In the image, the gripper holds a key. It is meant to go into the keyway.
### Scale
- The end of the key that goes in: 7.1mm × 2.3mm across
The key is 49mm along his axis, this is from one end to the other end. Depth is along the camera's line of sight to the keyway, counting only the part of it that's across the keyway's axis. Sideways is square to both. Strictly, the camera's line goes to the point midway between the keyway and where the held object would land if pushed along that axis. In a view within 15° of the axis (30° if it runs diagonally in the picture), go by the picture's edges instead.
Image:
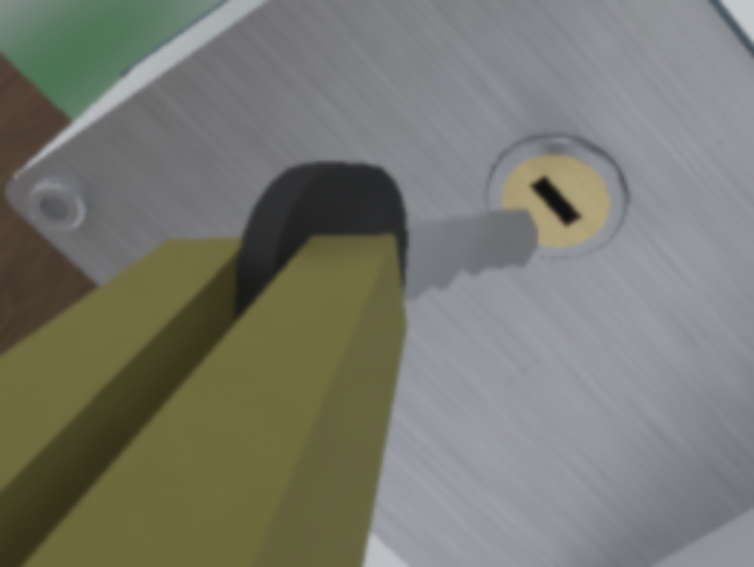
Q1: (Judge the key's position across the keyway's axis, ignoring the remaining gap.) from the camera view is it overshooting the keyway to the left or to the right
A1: to the left

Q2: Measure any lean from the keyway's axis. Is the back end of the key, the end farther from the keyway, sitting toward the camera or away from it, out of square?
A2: Toward the camera

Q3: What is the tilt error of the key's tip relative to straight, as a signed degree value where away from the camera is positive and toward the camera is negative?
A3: +21.3°

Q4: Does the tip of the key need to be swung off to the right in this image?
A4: No.

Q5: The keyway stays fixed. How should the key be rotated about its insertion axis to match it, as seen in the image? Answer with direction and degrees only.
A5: counterclockwise 34.4 degrees

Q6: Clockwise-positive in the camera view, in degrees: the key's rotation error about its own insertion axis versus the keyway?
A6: 34.4°

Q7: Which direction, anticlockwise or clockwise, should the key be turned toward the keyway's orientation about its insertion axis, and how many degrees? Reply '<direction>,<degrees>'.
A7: anticlockwise,34.4
